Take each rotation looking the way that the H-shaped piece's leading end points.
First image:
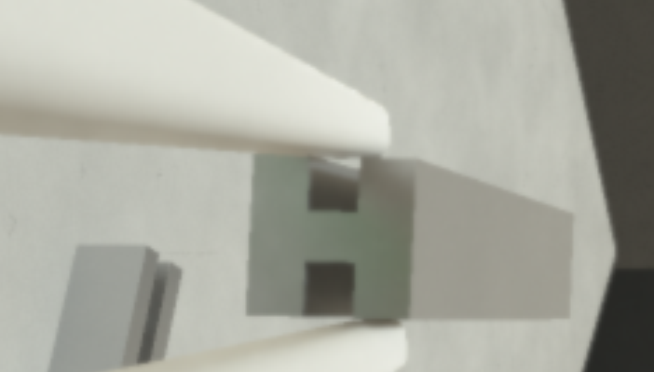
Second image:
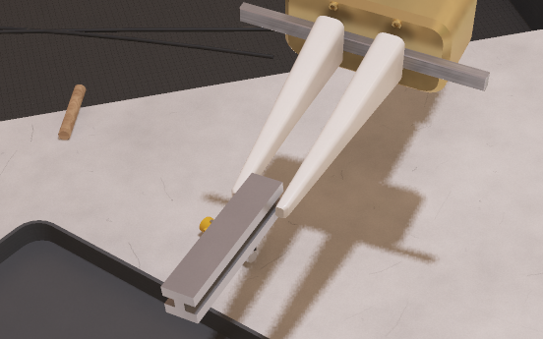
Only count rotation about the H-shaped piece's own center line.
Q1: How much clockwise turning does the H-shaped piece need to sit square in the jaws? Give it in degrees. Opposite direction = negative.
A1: -6
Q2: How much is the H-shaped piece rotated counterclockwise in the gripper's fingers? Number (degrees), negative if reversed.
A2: -6
